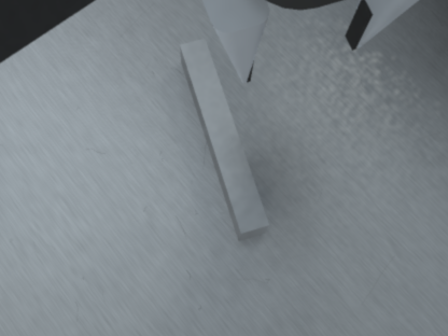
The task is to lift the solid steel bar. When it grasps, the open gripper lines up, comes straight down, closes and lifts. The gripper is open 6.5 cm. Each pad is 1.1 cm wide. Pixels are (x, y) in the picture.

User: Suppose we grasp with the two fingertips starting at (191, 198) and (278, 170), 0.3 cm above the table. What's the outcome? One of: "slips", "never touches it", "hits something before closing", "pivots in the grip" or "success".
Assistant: success
